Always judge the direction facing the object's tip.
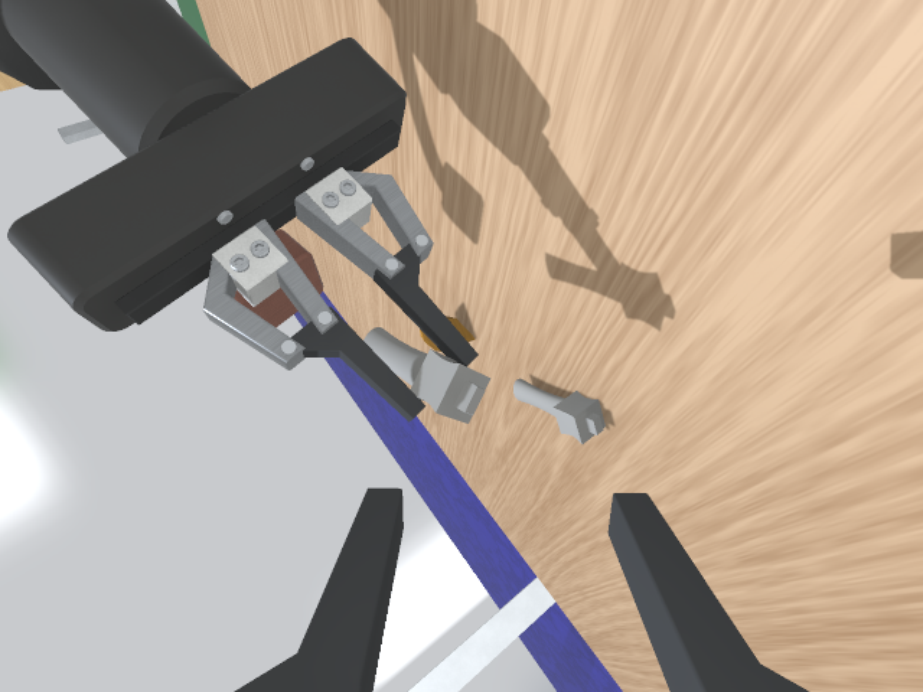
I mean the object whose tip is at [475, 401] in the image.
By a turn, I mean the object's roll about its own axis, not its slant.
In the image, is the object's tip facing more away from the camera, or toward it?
toward

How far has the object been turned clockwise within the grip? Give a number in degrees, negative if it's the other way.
-28

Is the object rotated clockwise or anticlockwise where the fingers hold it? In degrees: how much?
anticlockwise, 28°
